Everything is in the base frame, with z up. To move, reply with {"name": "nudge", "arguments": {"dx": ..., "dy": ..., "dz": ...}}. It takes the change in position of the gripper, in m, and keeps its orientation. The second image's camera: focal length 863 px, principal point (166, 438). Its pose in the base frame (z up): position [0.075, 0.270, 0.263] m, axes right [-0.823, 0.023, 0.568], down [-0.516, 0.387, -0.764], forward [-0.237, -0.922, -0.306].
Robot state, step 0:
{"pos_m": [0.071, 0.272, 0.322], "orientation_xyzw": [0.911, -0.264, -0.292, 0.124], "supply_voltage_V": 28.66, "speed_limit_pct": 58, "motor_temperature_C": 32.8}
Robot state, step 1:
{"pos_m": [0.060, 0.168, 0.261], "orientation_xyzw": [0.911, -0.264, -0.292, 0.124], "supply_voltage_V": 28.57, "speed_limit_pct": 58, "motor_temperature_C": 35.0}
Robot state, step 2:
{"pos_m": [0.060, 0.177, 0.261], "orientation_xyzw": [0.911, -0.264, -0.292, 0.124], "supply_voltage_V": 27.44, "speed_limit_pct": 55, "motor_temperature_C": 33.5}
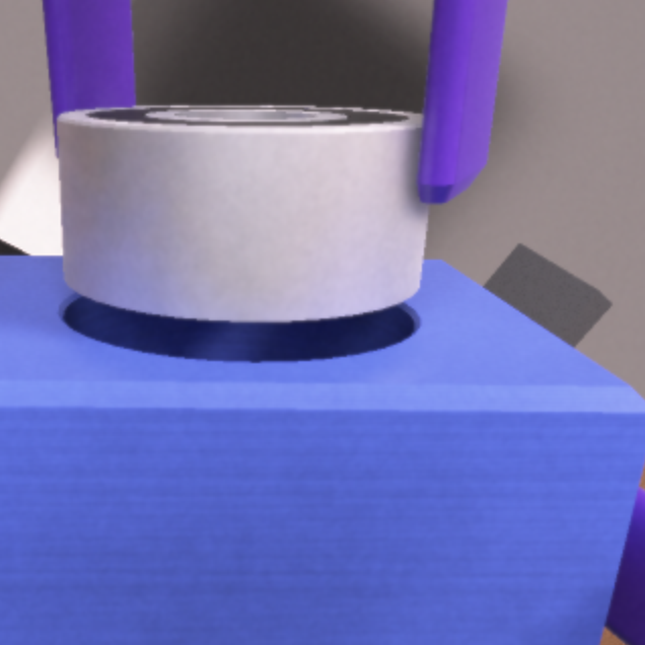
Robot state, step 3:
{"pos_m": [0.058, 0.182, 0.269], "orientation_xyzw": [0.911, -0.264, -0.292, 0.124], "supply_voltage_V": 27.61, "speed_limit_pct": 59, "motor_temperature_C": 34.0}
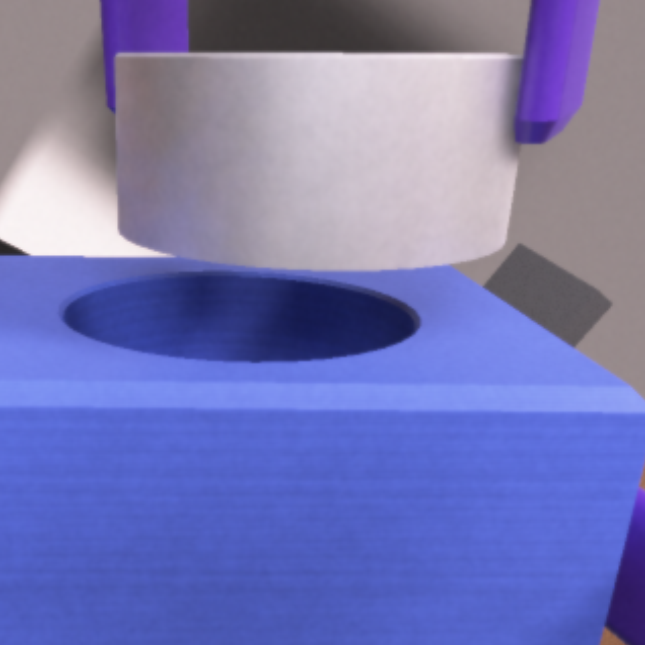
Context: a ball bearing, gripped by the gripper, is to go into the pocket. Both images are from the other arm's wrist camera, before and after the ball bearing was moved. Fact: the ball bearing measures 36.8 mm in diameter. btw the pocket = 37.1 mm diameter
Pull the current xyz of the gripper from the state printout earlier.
[0.058, 0.182, 0.269]
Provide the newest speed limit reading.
59%
